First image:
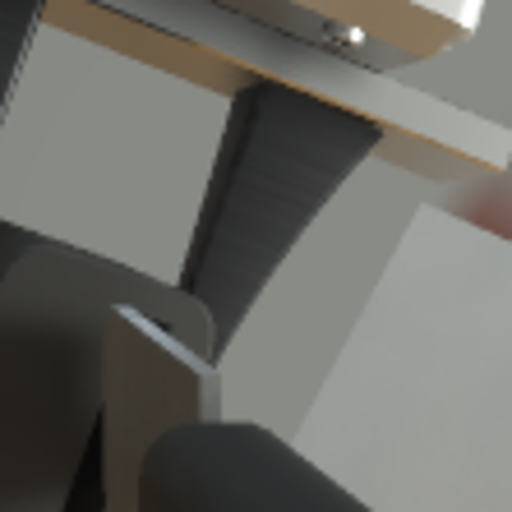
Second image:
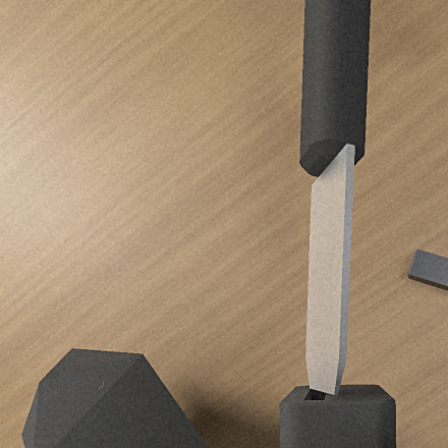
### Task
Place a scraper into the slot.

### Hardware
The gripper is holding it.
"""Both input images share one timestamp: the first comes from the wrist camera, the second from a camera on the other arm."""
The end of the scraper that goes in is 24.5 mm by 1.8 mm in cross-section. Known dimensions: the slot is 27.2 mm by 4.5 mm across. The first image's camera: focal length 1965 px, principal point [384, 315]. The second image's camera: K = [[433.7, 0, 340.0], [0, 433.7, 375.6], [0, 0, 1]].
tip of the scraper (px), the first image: [108, 408]
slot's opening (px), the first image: [111, 435]
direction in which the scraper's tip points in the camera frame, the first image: [-0.29, -0.13, 0.95]
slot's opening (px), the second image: [316, 393]
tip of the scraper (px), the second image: [322, 391]
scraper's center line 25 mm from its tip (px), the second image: [326, 286]
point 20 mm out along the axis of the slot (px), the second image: [314, 311]
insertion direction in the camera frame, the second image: [0.02, 1.00, 0.07]
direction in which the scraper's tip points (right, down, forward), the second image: [-0.04, 1.00, 0.04]
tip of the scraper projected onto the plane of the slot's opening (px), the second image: [322, 394]
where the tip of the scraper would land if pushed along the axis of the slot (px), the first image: [106, 407]

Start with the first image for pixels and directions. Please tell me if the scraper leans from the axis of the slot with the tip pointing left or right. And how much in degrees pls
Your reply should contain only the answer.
3.7 degrees right

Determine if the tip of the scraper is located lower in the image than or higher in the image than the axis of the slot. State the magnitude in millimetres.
3.2 mm higher

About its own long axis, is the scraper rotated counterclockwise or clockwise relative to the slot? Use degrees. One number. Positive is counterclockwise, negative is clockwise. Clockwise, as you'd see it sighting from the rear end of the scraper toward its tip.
20.8
